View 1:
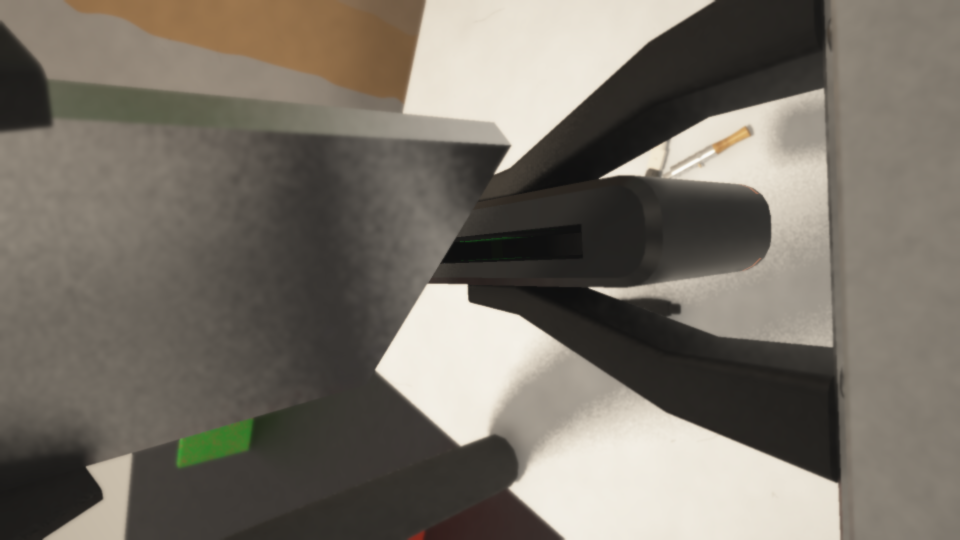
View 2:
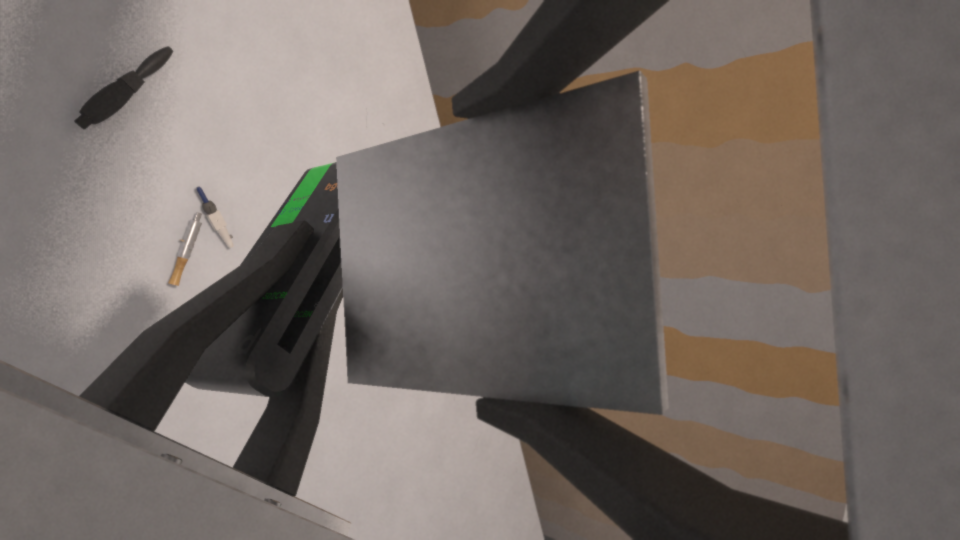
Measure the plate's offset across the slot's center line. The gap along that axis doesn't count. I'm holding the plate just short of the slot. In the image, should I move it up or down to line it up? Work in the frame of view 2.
up

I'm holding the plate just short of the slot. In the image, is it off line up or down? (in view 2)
down

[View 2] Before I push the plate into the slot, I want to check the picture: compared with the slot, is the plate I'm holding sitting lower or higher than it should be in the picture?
lower

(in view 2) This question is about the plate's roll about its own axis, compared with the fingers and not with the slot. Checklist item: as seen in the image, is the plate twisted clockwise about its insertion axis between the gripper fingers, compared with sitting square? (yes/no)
Yes

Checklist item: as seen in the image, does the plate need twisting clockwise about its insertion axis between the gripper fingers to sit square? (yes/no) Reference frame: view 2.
No

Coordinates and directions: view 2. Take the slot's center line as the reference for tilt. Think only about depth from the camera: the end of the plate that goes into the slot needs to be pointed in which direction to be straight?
Toward the camera

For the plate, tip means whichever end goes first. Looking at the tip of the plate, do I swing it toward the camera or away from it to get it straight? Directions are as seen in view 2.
Toward

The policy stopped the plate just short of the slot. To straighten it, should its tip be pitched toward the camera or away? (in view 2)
Its tip should be pitched toward the camera.

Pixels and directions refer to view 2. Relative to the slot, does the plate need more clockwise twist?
Yes.

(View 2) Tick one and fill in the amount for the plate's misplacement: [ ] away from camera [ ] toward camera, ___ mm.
Toward camera, 10.9 mm

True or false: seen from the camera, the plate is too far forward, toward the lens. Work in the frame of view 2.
True

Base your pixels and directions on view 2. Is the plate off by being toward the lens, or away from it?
Toward the lens, 10.9 mm.
